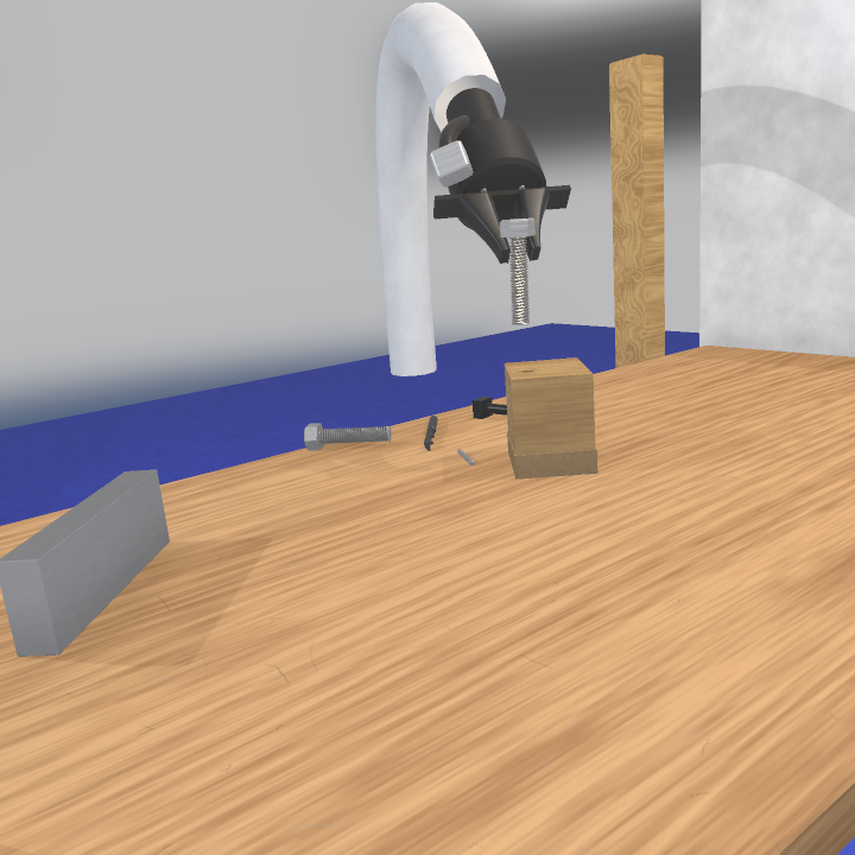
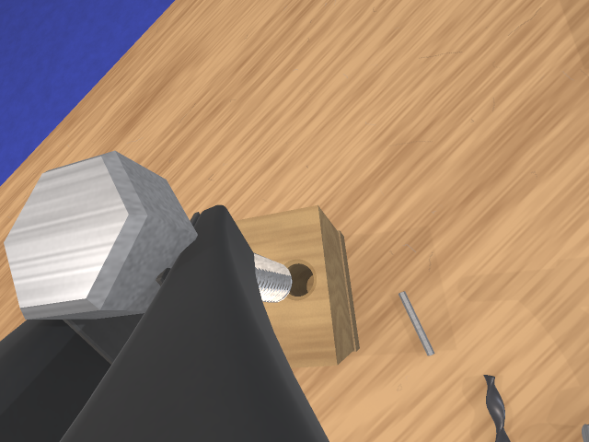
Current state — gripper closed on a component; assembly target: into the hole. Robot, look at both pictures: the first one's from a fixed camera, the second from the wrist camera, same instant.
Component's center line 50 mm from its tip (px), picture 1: (518, 264)
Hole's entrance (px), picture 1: (525, 370)
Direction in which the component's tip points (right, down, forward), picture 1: [0.06, 0.96, 0.27]
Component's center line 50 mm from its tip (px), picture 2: (200, 264)
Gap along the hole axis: 39.0 mm
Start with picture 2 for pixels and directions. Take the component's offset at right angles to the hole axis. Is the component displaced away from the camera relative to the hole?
No
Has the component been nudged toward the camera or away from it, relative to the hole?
Toward it
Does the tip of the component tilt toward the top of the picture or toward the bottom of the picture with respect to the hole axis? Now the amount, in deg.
0°
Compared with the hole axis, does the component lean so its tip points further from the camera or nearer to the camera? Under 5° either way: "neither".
neither
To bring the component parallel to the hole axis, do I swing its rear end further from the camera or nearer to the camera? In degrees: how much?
Nearer, 1°
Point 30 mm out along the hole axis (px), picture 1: (524, 335)
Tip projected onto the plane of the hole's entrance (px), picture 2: (301, 288)
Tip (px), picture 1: (520, 324)
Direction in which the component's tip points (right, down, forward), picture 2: [0.31, 0.26, 0.91]
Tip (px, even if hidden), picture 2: (273, 282)
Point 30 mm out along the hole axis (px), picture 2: (276, 273)
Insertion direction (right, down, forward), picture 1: [0.08, 0.96, 0.25]
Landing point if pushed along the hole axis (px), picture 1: (523, 369)
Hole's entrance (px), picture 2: (296, 279)
